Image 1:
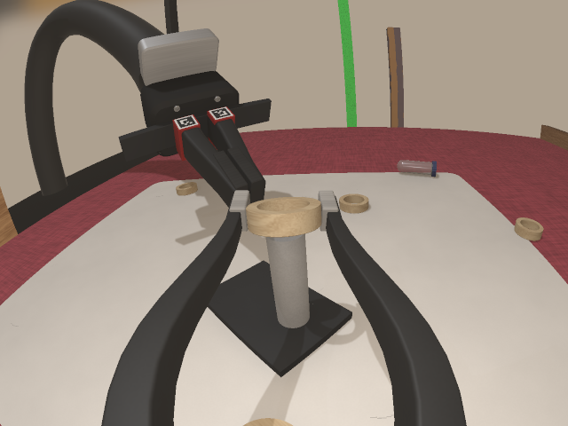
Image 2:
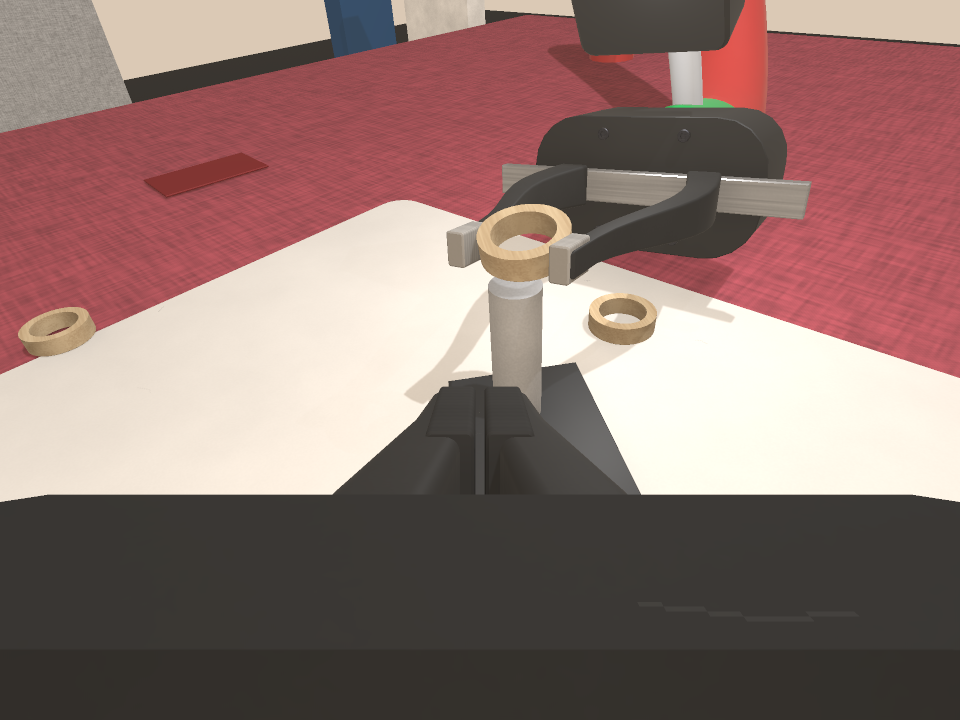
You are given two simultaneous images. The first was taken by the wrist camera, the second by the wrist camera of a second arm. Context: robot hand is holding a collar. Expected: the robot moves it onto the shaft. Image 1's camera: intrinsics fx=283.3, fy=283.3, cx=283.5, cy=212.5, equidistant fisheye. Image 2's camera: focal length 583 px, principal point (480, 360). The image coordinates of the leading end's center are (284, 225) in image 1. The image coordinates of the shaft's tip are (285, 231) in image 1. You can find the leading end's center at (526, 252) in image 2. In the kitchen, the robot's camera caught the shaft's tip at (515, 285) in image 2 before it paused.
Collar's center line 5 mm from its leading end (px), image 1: (283, 212)
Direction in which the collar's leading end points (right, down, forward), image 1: [0.07, 0.97, 0.25]
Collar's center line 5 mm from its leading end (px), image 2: (524, 239)
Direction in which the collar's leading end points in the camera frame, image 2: [0.17, 0.68, 0.72]
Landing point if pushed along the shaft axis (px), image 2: (526, 273)
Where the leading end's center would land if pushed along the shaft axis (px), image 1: (286, 241)
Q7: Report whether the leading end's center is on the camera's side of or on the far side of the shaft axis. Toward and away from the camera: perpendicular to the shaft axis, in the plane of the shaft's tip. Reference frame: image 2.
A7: Far side
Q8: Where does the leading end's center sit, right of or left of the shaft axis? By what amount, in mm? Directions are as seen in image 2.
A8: Right, 3.5 mm
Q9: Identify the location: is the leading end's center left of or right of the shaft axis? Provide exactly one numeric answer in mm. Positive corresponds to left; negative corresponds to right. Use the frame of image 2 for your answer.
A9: -3.5
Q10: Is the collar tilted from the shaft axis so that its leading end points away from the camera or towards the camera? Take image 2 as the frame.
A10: Away
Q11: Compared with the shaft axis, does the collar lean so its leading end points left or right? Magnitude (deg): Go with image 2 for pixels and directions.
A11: Right, 6°
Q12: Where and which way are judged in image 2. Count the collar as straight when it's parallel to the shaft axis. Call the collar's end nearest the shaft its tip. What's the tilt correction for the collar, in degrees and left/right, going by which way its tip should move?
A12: 6° left
